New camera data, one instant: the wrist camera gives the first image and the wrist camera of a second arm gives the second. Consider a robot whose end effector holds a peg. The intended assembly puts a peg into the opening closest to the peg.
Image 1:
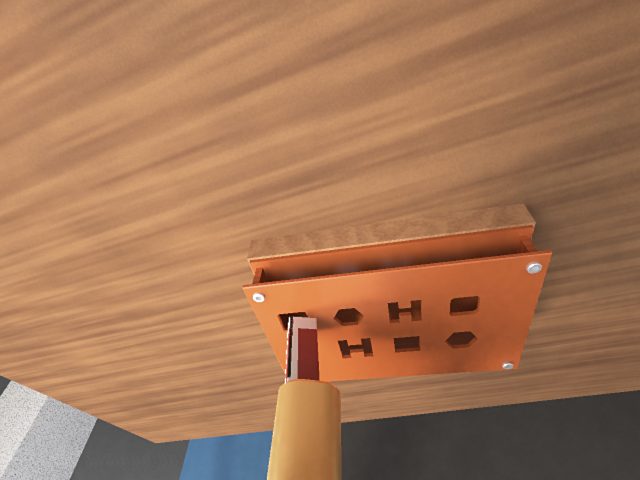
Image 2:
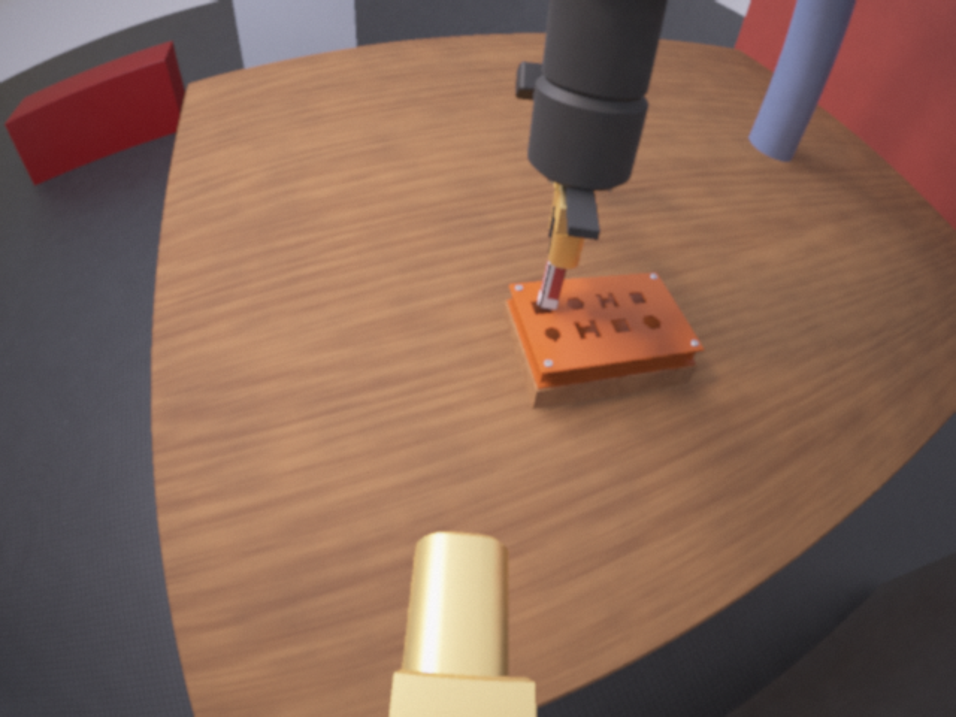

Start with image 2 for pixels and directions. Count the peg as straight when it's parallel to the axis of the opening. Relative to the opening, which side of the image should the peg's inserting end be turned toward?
Right
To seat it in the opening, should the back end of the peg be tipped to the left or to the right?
left
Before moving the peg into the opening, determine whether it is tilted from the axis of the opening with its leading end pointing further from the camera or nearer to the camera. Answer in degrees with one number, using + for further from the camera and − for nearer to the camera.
-11
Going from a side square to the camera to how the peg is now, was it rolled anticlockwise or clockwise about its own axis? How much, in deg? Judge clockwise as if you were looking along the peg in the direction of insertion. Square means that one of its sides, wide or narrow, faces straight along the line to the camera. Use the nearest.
Hard to tell from this view: somewhere between 16 degrees clockwise and 13 degrees anticlockwise. I'd look again from closer, or from another side.
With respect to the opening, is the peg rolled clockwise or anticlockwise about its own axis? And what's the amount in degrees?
Clockwise, 18 degrees
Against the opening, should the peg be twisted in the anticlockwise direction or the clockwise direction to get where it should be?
anticlockwise
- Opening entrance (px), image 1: (294, 322)
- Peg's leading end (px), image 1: (301, 327)
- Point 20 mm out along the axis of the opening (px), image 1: (290, 363)
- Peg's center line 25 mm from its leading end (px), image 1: (301, 375)
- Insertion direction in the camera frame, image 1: [0.04, -0.64, 0.77]
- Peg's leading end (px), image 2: (547, 303)
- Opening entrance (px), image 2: (541, 306)
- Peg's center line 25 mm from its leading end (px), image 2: (555, 269)
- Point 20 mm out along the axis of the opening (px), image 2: (546, 284)
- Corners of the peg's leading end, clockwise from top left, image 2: (538, 296), (555, 299), (556, 309), (538, 306)
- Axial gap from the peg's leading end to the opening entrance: 3.2 mm
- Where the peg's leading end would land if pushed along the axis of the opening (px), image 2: (546, 306)
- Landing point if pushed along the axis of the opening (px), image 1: (302, 321)
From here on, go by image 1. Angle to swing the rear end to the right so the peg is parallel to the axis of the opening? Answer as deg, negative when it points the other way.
-4
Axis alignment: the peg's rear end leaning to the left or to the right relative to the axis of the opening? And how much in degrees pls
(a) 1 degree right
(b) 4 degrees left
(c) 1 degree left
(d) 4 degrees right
d
